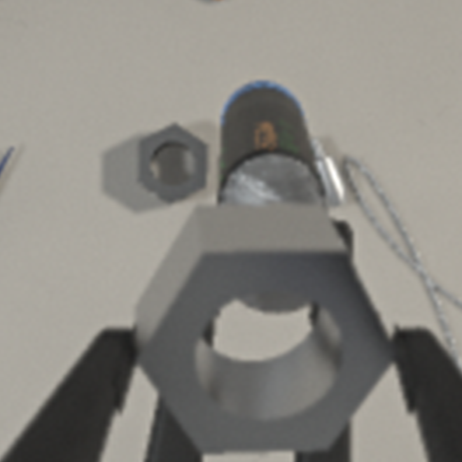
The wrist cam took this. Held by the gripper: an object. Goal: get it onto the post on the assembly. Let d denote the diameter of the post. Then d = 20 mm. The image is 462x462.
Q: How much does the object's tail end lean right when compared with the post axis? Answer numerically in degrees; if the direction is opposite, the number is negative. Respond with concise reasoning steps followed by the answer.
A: Leading end at (255,303)
10 mm back along its center line: (263,333)
If it were straight, that would be at (257,330)
The difference has a component of 6.0 px right
At about 6.92 px/mm, that's 6.0 / 6.92 = 0.9 mm
Its tail end leans asin(0.9 / 10) = 5° that way, so its leading end points left
Final answer: 5
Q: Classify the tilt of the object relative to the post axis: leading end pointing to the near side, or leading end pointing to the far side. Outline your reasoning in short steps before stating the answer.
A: Leading end at (255,303)
10 mm back along its center line: (263,333)
If it were straight, that would be at (257,330)
The difference has a component of 3.9 px to the far side
At about 6.27 px/mm, that's 3.9 / 6.27 = 0.6 mm
Its tail end leans asin(0.6 / 10) = 3° that way, so its leading end points to the near side
Final answer: Near side
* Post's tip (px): (278,261)
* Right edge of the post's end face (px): (334,256)
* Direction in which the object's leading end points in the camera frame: [-0.11, -0.51, 0.85]
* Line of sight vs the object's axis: 27°
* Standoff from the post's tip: 11.4 mm
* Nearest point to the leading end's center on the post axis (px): (282,288)
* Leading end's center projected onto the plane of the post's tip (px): (254,275)
